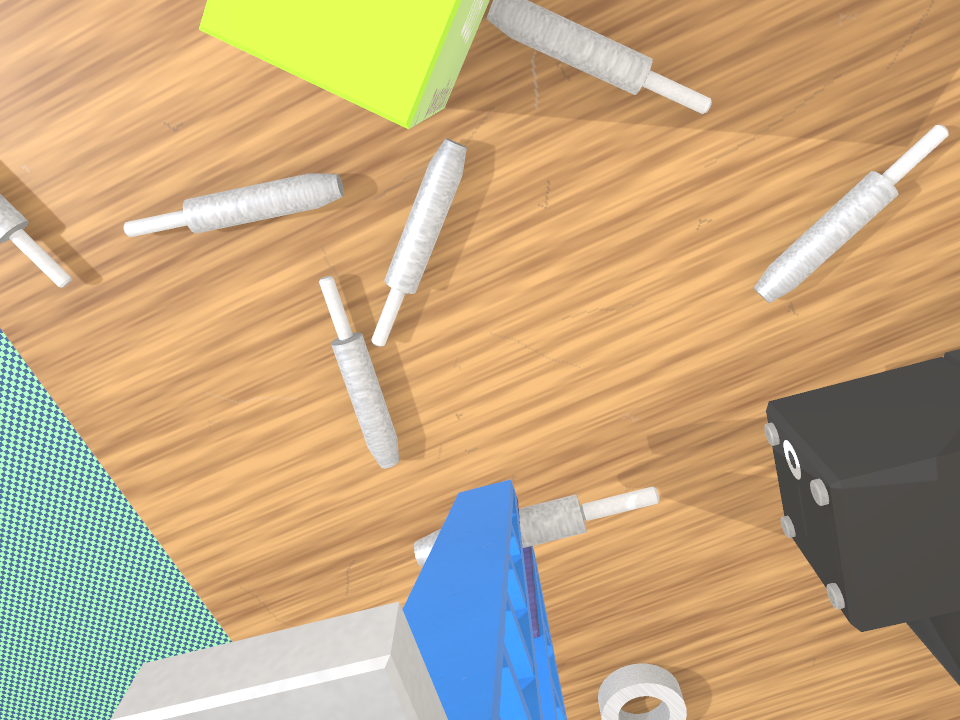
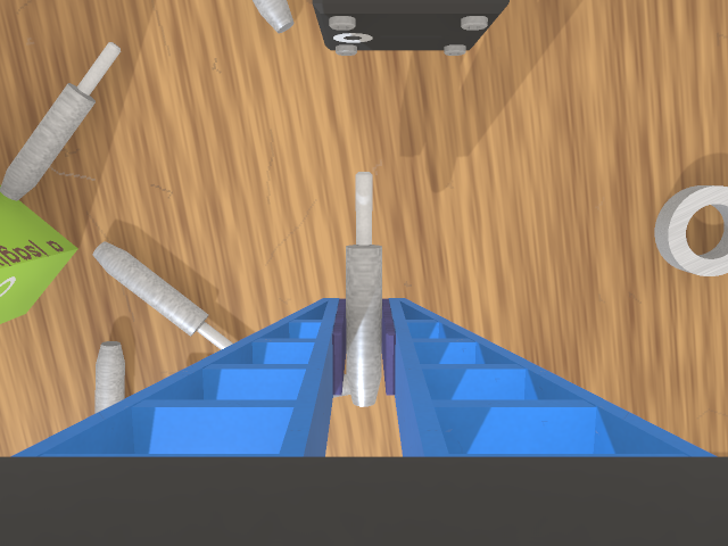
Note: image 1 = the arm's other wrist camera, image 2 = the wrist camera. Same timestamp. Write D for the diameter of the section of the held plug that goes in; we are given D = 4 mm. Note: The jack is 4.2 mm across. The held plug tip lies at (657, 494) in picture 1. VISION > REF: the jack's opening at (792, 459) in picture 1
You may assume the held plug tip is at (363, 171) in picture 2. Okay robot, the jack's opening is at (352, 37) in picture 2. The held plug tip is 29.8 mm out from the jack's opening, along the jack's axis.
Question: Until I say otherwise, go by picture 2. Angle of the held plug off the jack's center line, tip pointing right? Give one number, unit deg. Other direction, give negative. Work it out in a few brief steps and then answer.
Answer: Tip at (363, 171)
50 mm back along its center line: (363, 371)
If it were straight, that would be at (363, 371)
The difference has a component of 0.0 px left
At about 3.94 px/mm, that's 0.0 / 3.94 = 0.0 mm
Its back end leans asin(0.0 / 50) = 0° that way
=> 0
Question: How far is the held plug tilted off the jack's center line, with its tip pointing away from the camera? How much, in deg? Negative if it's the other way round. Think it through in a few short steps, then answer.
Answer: Tip at (363, 171)
50 mm back along its center line: (363, 371)
If it were straight, that would be at (363, 371)
The difference has a component of 0.0 px away from the camera
At about 1.3 px/mm, that's 0.0 / 1.3 = 0.0 mm
Its back end leans asin(0.0 / 50) = 0° that way
=> 0
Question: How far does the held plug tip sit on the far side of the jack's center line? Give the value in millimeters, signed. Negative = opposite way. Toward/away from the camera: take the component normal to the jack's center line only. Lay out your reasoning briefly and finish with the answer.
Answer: Picture 2: tip at (363, 171), jack at (352, 37)
Picture 1: tip at (657, 494), jack at (792, 459)
Let g be the gap along the axis, d the offset away from picture 2's camera, and s the offset to the right in picture 2
s ≈ 2.5 mm
In picture 2 it looks 29.8 mm out along the axis: 0.98 g + 0.22 d = 29.8
In picture 1 it looks 0.3 mm across the axis (down is positive): -0.56 d + 0.83 s = 0.3
Solving: g = 29.7 mm, d = 3.2 mm
=> 3.2
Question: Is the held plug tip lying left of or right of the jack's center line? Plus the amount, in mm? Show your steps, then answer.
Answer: Tip at (363, 171), jack at (352, 37)
Gap along the axis ≈ 29.8 mm
Pushed straight in, it lands at (363, 41)
Its miss has a component of 11.1 px right
Scale that way ≈ 4.37 px/mm
Offset = 11.1 / 4.37 = 2.5 mm
=> 2.5 mm right
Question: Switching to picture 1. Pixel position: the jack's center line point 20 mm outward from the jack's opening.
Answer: (702, 482)
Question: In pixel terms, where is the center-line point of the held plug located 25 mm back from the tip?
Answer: (552, 520)
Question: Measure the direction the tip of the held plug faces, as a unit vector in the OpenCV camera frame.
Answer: [0.96, -0.27, -0.11]
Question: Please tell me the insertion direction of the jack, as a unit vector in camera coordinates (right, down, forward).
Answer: [0.96, -0.27, -0.11]
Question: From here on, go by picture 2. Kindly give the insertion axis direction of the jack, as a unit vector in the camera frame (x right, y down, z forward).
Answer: [0.00, -0.99, -0.16]
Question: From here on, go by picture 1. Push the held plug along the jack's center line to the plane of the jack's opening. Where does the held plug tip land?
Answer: (787, 461)
